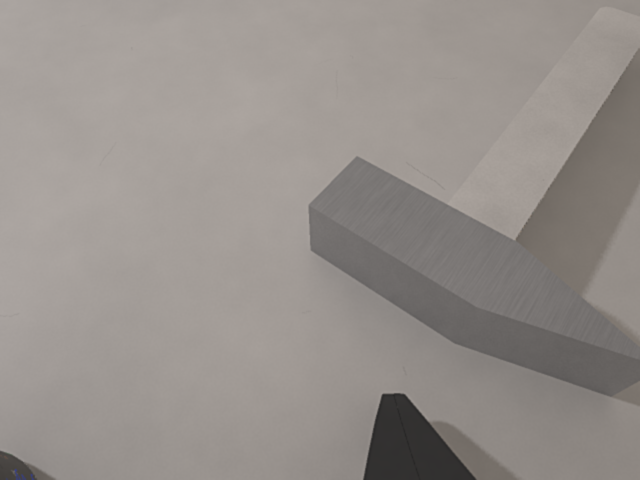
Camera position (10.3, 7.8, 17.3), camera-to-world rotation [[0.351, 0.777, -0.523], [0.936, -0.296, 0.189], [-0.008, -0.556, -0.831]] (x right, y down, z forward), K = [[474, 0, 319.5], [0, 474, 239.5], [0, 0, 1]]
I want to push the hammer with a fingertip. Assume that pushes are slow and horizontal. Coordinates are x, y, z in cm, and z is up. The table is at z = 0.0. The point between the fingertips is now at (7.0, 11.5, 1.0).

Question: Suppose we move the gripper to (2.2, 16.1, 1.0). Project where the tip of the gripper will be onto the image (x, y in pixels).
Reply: (443, 248)

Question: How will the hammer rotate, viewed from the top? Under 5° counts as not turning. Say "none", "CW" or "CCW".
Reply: none

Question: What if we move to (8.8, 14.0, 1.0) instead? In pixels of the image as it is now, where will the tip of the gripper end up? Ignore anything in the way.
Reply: (486, 427)
